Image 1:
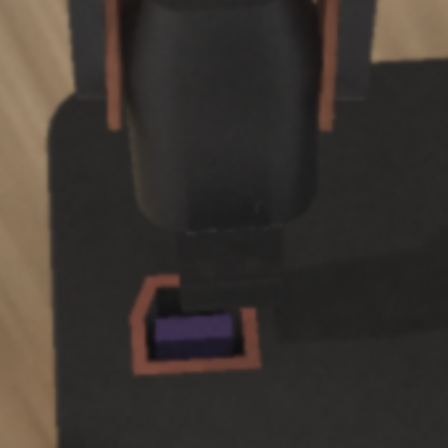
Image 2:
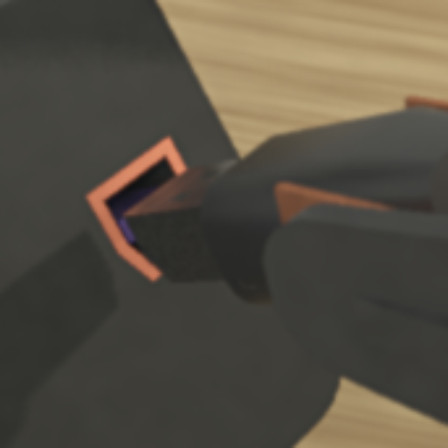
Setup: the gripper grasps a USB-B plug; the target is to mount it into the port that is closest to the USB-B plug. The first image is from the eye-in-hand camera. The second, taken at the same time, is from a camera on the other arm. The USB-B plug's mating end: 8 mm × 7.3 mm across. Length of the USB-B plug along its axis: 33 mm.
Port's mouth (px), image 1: (193, 322)
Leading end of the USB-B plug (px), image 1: (229, 273)
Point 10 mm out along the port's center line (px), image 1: (192, 250)
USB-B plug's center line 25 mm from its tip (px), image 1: (220, 53)
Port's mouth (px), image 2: (154, 212)
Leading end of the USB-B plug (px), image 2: (173, 229)
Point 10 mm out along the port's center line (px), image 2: (222, 203)
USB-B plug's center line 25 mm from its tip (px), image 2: (391, 203)
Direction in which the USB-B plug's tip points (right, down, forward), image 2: [-0.66, 0.21, 0.72]
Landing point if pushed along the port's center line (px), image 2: (133, 233)
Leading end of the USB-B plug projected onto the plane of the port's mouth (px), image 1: (228, 316)

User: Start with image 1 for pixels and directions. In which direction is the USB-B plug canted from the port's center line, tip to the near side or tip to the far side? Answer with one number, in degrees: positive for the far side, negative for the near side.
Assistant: -1

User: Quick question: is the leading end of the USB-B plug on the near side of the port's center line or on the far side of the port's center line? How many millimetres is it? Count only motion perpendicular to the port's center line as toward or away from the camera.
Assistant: Far side, 1 mm

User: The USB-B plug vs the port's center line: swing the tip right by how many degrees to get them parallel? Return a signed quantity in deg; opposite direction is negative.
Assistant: -2

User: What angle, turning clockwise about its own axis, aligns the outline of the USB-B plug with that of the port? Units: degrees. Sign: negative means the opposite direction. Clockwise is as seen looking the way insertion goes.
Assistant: -1

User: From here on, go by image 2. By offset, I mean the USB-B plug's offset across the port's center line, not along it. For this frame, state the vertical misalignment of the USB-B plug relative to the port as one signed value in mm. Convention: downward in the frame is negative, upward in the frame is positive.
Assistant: -2 mm

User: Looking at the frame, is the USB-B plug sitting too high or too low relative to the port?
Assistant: Too low
